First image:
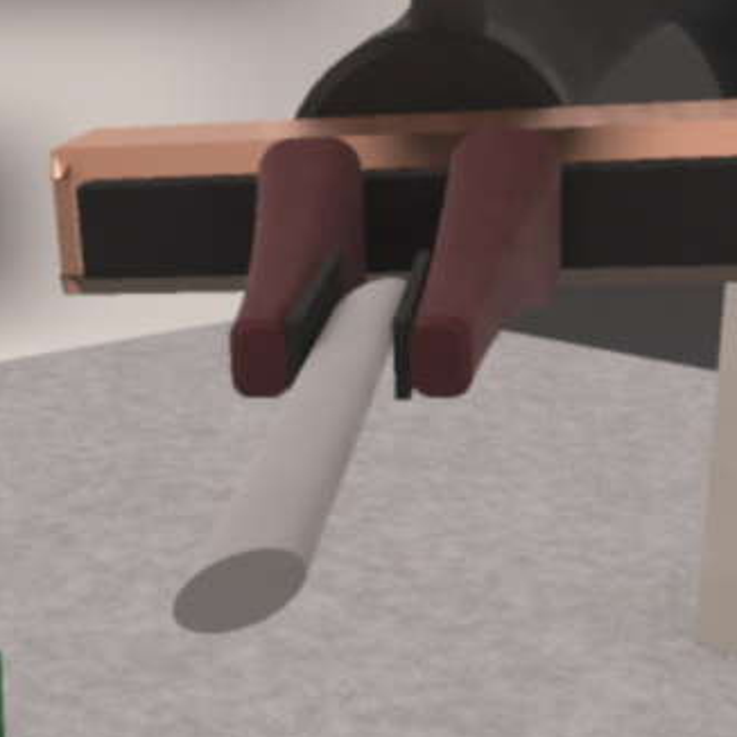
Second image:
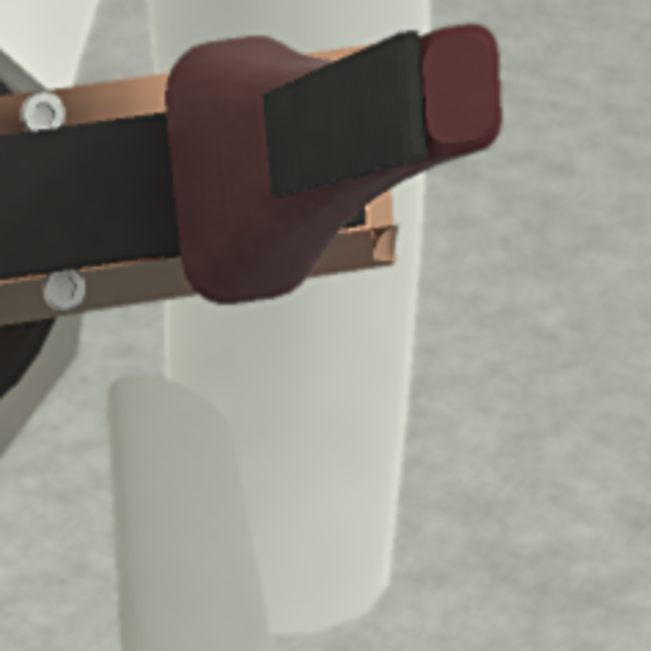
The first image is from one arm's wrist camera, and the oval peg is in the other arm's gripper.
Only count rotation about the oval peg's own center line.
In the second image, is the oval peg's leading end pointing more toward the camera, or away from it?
away
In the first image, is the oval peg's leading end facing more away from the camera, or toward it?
toward
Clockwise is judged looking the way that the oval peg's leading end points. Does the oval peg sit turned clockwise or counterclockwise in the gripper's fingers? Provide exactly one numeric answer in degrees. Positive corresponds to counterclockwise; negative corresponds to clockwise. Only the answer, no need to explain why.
-26.5
